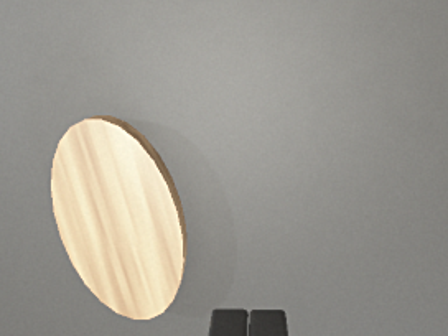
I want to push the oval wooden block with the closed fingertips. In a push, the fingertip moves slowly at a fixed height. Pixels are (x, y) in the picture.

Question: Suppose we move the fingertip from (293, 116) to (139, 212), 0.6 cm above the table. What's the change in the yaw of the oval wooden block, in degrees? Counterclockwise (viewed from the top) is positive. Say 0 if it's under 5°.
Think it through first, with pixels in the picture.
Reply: In the picture, it goes mostly left.
The center of mass is at (122, 219).
The push's line passes through the center of mass.
Pushing left, through the center of mass, slides it with almost no turn.
Answer: 0
